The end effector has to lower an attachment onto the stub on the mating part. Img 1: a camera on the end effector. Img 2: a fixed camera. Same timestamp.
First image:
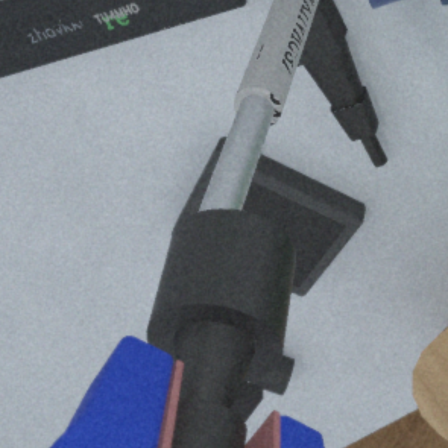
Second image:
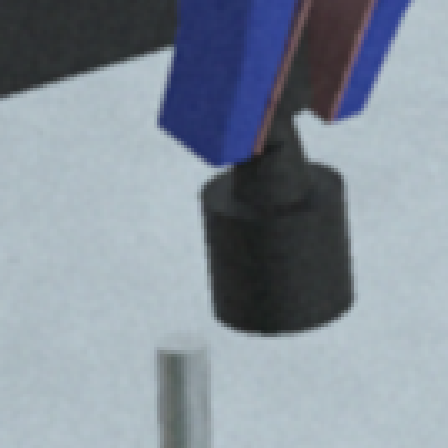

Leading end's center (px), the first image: (233, 250)
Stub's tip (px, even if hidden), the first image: (200, 265)
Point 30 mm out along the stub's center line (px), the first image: (149, 406)
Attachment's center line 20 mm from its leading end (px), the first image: (211, 359)
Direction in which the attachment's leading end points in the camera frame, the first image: [0.13, -0.77, 0.63]
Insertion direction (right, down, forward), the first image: [0.21, -0.72, 0.66]
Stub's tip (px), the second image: (181, 342)
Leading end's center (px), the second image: (284, 304)
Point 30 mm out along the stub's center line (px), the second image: (174, 141)
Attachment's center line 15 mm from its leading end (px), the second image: (274, 206)
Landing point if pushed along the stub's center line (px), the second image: (285, 371)
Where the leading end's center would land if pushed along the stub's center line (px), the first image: (248, 206)
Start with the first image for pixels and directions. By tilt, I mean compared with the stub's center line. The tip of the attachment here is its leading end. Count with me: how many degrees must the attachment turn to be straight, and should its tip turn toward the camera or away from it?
2 degrees, away from the camera.
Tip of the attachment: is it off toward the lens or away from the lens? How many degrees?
Toward the lens, 2°
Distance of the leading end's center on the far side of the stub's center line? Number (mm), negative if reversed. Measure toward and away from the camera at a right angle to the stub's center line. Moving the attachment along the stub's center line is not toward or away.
-18.1
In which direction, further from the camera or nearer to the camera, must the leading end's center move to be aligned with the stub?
Further
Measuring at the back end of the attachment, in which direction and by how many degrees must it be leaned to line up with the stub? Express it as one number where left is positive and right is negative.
+5°
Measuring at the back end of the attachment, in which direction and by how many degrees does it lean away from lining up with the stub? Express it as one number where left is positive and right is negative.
-5°
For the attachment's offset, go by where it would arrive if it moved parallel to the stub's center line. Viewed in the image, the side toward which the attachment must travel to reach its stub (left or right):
Left
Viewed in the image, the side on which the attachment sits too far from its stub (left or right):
Right
